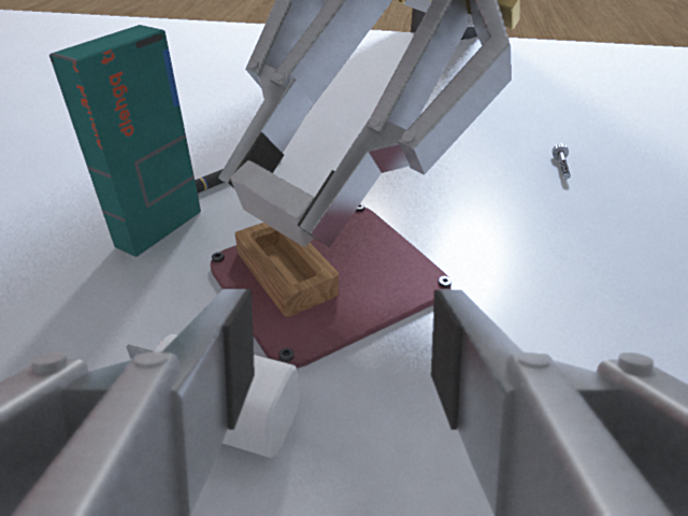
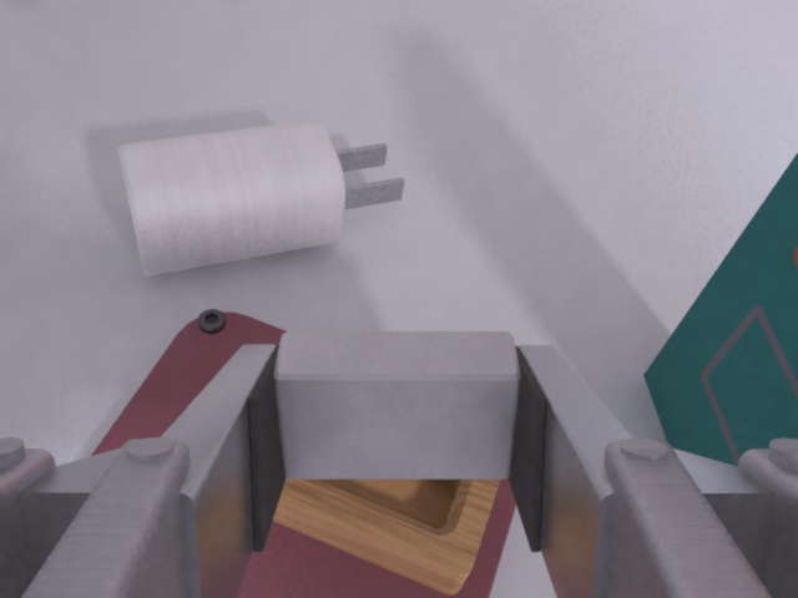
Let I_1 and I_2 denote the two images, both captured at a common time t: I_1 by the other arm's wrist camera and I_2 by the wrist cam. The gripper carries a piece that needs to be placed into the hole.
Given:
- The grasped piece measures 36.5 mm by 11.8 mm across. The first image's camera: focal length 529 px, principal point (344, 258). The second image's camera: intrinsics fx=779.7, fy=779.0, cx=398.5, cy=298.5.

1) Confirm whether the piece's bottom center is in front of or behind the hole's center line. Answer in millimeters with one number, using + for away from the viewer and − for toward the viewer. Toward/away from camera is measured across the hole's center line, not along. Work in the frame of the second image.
-4.3
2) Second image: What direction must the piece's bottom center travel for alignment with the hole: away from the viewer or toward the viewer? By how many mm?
4.3 mm away
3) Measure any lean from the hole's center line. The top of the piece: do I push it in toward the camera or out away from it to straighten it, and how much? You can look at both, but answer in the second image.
In toward the camera, 17 degrees
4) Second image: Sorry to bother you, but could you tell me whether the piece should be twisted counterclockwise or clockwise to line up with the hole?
Clockwise
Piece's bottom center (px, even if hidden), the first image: (281, 219)
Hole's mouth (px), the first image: (284, 252)
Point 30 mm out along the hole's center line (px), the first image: (279, 194)
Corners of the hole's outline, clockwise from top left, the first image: (253, 235), (277, 226), (318, 271), (291, 281)
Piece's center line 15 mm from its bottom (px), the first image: (274, 197)
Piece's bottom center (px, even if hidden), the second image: (397, 455)
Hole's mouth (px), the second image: (360, 457)
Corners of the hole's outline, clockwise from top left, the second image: (283, 393), (466, 466), (444, 527), (252, 448)
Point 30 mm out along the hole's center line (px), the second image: (377, 369)
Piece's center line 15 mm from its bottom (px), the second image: (397, 386)
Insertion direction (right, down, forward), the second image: [-0.12, 0.61, 0.78]
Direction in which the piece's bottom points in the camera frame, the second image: [0.00, 0.83, 0.56]
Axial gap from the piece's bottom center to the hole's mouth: 12.4 mm
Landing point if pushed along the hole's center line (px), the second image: (388, 486)
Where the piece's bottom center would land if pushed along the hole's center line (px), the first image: (283, 242)
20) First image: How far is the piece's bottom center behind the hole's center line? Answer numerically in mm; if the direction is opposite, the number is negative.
7.5
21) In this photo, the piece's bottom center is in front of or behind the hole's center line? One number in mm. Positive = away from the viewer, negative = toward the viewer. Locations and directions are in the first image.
7.5
